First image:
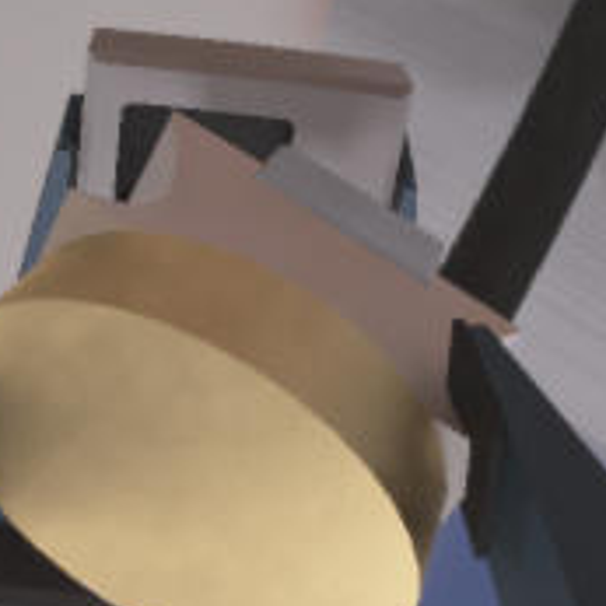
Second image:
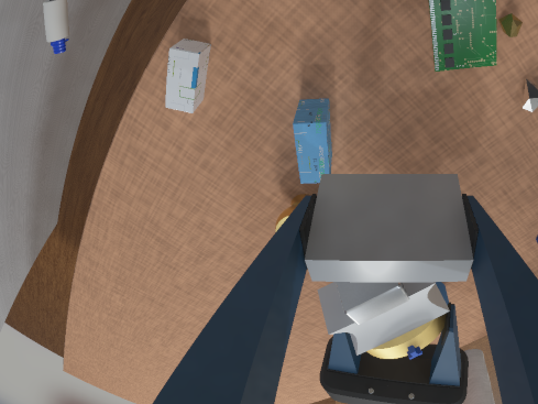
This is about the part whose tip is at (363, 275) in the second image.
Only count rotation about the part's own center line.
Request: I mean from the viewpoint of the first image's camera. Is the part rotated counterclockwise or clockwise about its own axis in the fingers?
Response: clockwise
